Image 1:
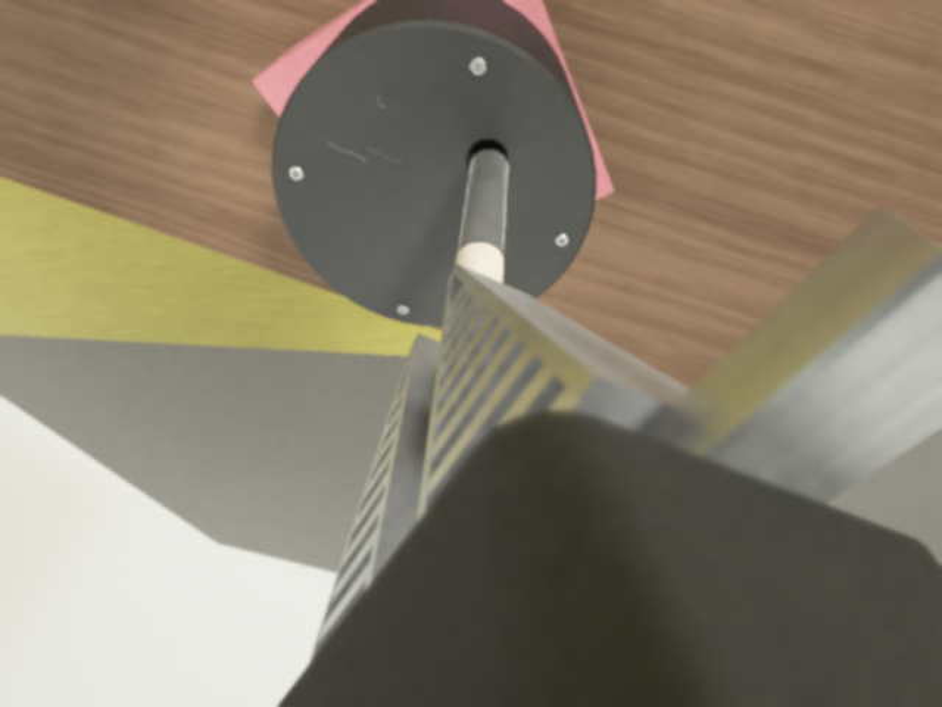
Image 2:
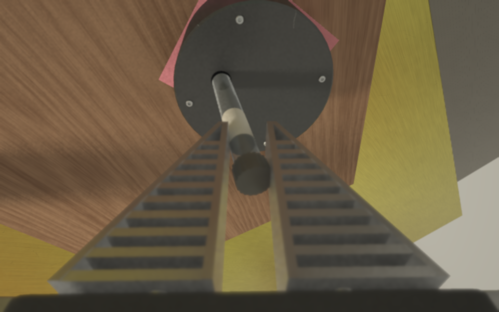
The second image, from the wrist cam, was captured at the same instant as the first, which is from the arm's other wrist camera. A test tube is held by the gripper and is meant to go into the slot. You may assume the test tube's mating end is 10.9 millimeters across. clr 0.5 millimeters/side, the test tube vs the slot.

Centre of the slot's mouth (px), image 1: (487, 160)
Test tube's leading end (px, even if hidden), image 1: (489, 166)
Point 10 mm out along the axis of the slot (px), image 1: (487, 175)
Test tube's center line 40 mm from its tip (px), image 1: (480, 255)
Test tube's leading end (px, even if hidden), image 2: (221, 81)
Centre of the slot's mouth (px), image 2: (221, 80)
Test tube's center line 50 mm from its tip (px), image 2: (236, 127)
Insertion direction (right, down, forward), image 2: [-0.09, -0.62, 0.78]
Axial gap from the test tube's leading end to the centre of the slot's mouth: 0.003 m
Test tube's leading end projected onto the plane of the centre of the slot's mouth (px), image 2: (221, 79)
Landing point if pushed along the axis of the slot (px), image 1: (489, 161)

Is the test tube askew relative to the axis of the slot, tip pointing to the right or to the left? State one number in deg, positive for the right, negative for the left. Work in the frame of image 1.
3

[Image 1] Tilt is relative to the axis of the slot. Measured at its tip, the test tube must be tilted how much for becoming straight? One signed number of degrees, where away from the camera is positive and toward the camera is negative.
+6°

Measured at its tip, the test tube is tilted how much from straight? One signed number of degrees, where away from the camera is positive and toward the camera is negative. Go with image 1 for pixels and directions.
-6°

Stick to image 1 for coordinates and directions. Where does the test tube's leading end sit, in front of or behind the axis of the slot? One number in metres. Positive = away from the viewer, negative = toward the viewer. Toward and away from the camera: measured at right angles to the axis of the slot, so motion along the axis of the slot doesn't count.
0.000

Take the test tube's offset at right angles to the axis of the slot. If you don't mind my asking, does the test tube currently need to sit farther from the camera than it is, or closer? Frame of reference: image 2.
farther

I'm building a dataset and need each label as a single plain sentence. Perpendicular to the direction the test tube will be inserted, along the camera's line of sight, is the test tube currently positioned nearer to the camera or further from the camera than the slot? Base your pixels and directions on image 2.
It is positioned nearer to the camera.
